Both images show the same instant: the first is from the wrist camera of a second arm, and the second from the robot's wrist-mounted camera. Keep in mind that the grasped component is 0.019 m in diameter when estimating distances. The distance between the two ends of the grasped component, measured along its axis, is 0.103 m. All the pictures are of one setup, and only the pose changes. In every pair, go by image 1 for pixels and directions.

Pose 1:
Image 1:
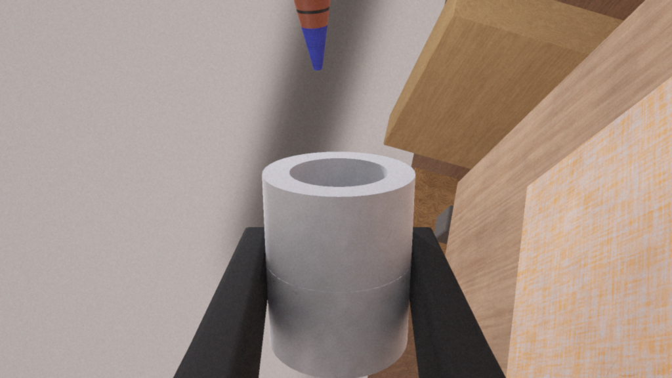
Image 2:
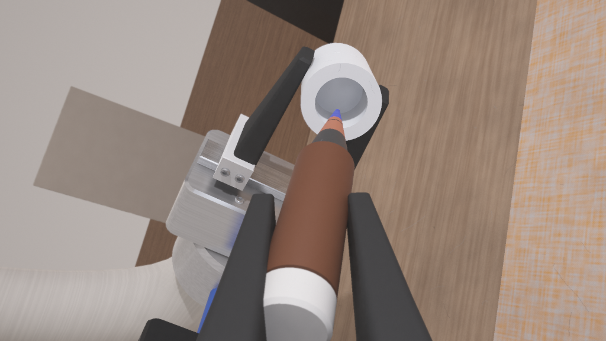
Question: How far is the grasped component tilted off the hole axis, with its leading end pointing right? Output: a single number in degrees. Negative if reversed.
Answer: 3.8

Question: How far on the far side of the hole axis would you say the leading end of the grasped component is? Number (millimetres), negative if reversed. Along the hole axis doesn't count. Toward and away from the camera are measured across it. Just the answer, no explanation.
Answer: 2.3

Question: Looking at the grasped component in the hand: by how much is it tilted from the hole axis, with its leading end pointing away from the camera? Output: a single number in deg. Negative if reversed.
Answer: 12.4

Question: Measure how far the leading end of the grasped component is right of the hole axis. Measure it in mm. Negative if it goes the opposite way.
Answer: -4.6
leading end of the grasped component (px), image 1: (317, 68)

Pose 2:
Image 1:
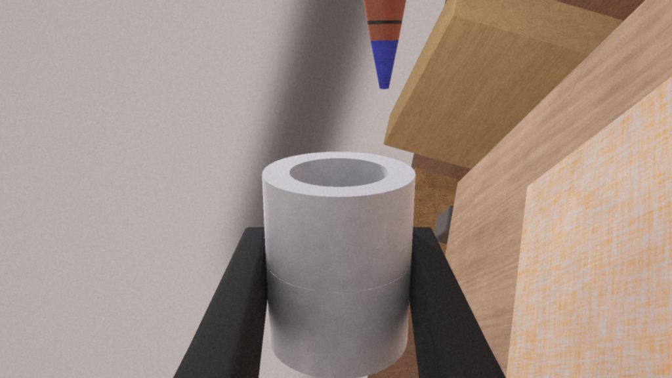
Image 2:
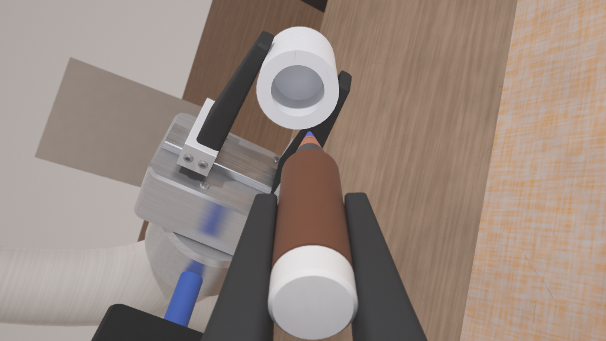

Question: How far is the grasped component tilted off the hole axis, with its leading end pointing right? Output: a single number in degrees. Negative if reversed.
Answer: 1.1

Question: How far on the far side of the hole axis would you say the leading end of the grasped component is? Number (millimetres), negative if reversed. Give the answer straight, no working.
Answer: -6.7

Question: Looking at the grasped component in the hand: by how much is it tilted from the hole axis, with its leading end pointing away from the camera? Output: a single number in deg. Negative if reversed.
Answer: -3.2

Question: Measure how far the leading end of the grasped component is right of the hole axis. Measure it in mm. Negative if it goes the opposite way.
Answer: 9.6
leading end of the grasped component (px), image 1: (384, 88)

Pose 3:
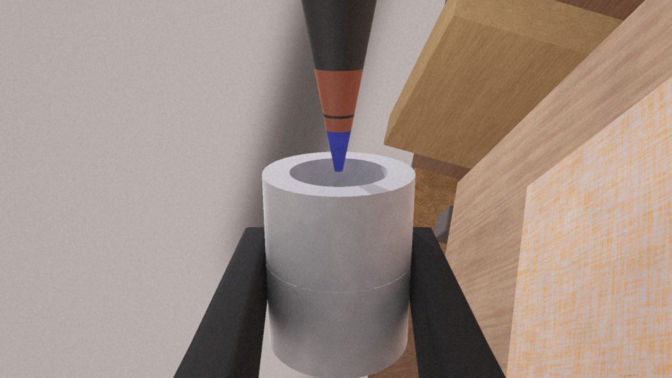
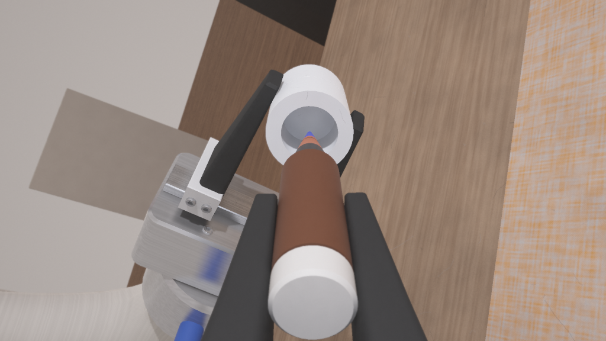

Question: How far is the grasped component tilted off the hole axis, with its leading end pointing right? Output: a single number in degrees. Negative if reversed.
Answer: 0.0

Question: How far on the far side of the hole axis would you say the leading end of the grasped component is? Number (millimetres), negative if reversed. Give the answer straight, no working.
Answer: 0.0

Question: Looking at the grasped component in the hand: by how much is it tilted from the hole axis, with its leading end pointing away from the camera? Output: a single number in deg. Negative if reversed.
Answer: 0.0

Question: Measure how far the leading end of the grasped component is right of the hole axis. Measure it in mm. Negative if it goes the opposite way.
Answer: 0.0
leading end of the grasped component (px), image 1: (338, 170)

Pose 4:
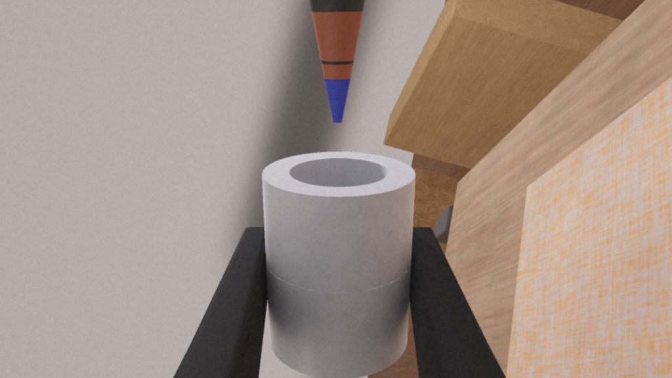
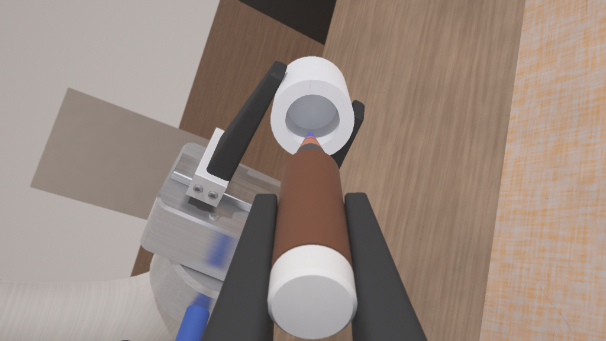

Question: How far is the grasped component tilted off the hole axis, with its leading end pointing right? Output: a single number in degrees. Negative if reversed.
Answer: 0.3

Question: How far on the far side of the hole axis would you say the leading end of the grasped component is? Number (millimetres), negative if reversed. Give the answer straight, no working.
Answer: -1.7

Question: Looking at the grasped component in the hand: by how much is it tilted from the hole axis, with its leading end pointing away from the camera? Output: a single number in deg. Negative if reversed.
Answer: -0.1

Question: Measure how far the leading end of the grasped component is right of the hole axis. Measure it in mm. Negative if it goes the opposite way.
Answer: -0.3
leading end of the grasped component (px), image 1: (337, 122)
